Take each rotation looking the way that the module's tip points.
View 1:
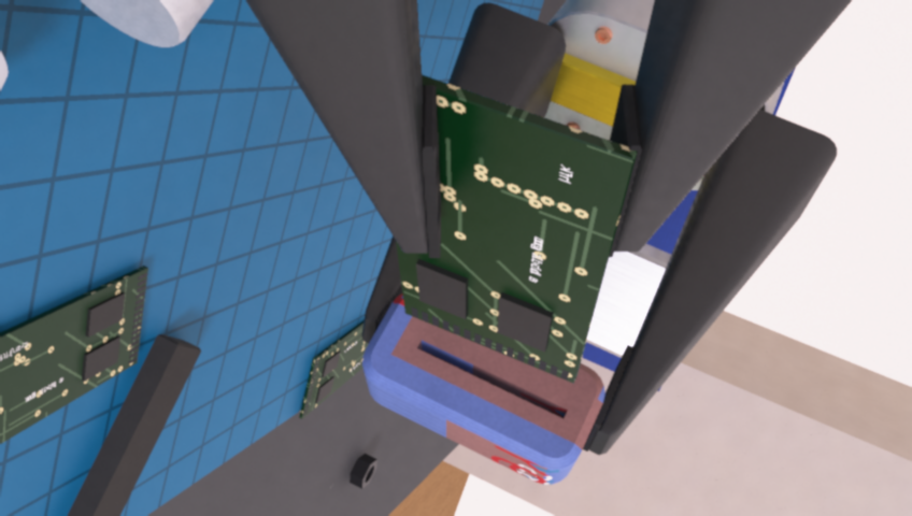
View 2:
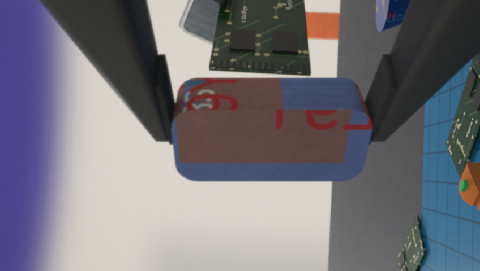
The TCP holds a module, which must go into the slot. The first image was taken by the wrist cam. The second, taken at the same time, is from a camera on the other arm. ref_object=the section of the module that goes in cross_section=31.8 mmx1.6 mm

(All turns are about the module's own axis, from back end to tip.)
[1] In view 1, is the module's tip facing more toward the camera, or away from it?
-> away
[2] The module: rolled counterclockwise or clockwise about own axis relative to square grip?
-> clockwise
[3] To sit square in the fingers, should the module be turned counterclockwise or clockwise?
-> counterclockwise
